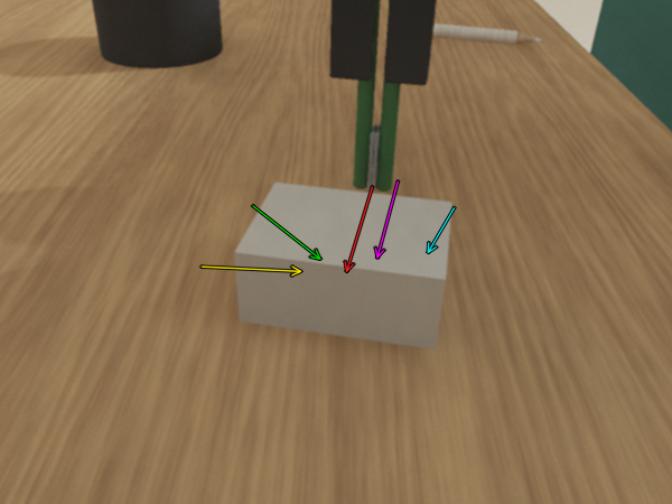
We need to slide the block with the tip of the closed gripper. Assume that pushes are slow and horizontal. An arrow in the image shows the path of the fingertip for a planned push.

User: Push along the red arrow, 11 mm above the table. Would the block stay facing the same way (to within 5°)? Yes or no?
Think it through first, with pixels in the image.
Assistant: The push goes from (372, 186) to (346, 271).
In the image, it goes mostly down.
The center of mass is at (349, 259). Projected to the push's height, it's at (348, 267).
The push's line passes through the center of mass.
Pushing down, through the center of mass, slides it with almost no turn.
Answer: Yes
